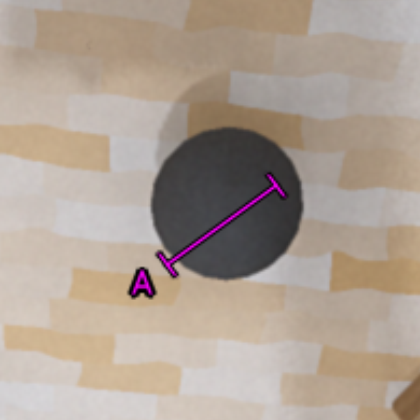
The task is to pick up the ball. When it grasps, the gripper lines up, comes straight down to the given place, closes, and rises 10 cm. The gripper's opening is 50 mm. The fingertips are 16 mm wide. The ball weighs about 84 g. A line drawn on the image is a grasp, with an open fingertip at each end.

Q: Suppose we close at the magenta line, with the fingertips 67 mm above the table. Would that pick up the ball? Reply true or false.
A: false
